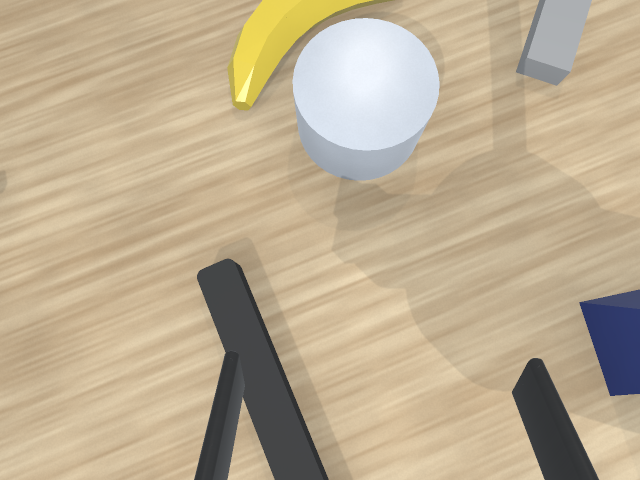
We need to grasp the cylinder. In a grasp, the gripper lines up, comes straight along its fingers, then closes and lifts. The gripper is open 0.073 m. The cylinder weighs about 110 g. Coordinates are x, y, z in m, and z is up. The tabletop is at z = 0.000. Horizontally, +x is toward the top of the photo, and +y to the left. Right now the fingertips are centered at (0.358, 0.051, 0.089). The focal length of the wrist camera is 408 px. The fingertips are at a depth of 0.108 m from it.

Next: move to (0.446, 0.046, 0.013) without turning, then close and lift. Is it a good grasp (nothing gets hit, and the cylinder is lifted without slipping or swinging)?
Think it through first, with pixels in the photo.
Open fingertips: (289, 165) and (438, 167)
Their height above the table: 0.013 m
Way in: clear.
The fingers overlap it by 0.010 m from their tips.
They meet a corner or a slope.
That's too steep for friction to hold.
Answer: No.

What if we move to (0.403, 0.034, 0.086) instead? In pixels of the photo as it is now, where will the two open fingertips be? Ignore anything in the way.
(305, 208) and (554, 212)
